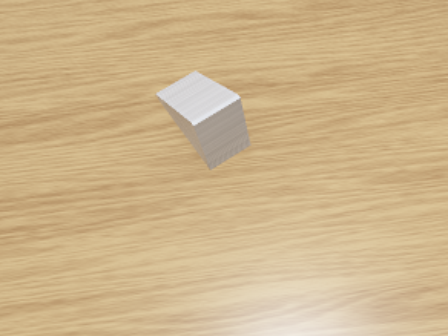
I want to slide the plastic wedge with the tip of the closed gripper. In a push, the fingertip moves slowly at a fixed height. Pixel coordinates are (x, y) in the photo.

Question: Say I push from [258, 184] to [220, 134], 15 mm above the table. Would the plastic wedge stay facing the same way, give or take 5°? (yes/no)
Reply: yes
